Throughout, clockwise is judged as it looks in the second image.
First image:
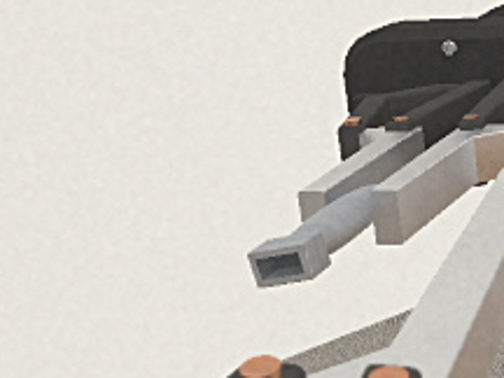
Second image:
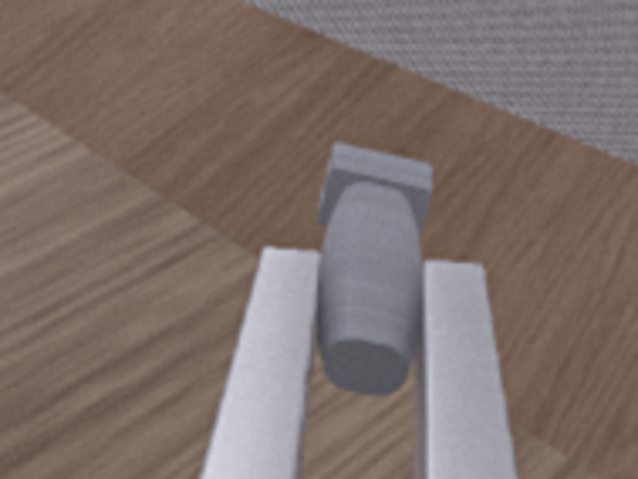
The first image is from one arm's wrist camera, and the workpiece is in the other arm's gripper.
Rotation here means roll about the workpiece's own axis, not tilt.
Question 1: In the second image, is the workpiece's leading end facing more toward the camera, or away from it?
away
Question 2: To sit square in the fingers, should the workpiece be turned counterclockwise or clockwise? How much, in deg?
9° counterclockwise
